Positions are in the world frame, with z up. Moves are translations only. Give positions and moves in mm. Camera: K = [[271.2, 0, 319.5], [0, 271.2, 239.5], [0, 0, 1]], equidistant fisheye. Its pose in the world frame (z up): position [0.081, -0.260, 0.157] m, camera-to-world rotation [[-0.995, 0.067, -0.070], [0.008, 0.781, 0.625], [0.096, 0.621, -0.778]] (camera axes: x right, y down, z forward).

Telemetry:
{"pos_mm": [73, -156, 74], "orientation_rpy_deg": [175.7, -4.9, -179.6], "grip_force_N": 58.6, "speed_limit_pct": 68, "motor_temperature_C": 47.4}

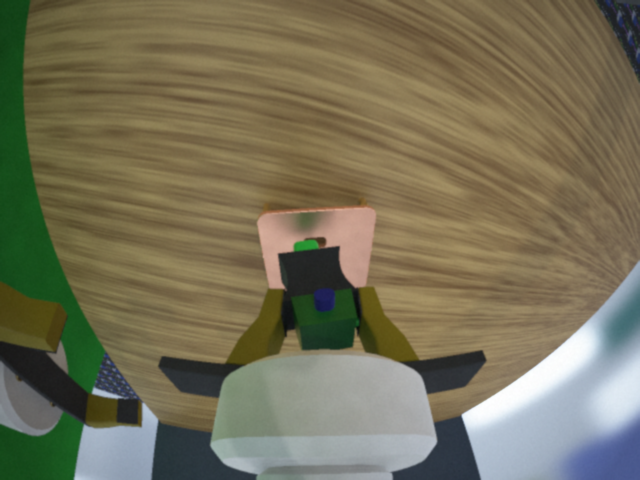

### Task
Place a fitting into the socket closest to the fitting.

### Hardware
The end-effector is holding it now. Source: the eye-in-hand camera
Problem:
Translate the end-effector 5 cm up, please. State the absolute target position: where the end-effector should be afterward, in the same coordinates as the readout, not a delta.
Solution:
[73, -156, 124]

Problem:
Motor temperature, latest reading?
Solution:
47.4 C

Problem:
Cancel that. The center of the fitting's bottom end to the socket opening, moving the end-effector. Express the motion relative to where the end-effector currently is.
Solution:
[-7, 5, -9]
